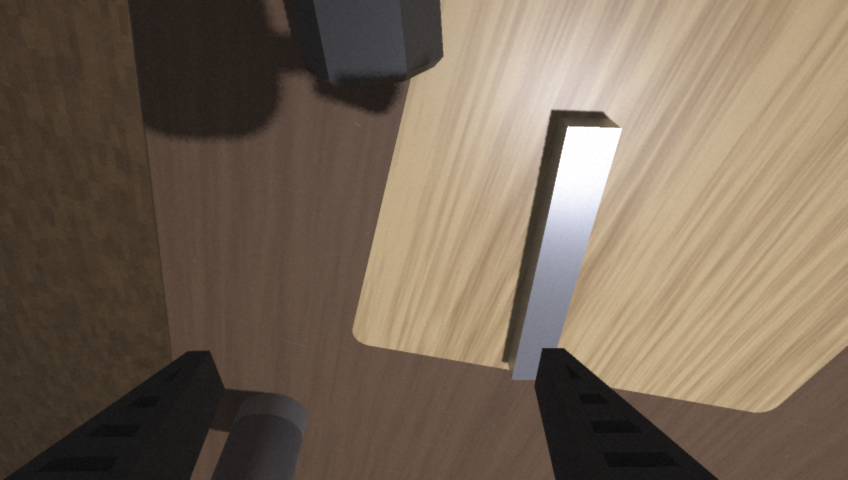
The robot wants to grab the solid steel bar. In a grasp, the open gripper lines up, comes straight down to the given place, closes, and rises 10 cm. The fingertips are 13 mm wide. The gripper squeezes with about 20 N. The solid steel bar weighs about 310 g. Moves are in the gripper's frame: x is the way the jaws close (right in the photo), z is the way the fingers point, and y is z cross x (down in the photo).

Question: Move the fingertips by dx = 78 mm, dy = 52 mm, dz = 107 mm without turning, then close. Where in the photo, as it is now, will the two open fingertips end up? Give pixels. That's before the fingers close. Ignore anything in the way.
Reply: (487, 266) and (629, 265)

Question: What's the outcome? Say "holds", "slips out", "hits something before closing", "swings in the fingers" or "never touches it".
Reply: holds
